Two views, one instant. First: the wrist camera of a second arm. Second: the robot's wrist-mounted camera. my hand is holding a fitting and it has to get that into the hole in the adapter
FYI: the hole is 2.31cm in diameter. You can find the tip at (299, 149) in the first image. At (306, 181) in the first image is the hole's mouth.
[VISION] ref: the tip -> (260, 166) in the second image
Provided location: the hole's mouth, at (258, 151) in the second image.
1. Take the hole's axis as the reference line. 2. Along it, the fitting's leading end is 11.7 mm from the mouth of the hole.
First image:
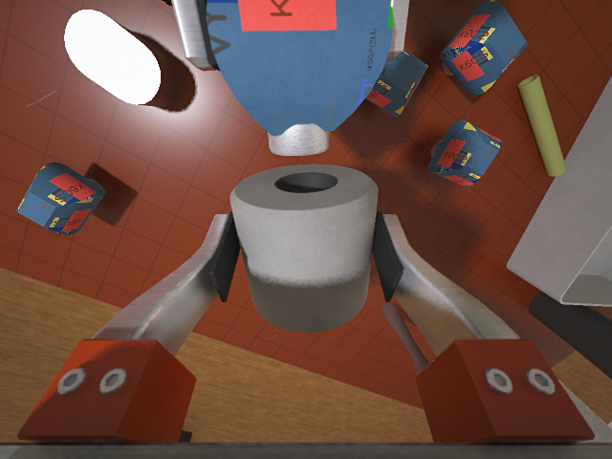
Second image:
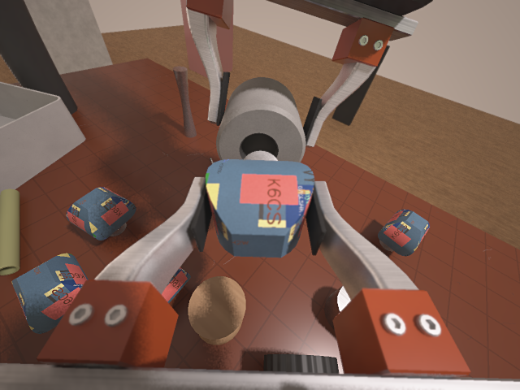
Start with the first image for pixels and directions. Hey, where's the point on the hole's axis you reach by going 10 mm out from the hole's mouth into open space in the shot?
(304, 155)
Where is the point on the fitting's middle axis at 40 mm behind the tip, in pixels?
(291, 7)
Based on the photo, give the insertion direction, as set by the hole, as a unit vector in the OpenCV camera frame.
[0.05, 0.87, 0.49]
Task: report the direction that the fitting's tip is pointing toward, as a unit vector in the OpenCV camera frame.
[0.05, 0.86, 0.50]
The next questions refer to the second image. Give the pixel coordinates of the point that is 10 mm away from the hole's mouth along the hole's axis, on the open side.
(258, 160)
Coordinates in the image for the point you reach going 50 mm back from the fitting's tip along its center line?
(258, 236)
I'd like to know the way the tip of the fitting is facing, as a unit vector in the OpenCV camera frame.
[0.02, -0.70, 0.72]
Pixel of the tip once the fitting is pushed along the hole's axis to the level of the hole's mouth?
(260, 155)
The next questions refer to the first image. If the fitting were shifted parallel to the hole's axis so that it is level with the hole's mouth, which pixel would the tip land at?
(301, 179)
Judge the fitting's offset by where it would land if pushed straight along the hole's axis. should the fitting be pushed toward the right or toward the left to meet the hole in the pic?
toward the right
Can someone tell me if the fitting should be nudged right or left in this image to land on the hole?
It should be nudged right.
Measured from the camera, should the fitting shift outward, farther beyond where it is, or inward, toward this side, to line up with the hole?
Inward
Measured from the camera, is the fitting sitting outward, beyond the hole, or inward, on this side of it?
Outward
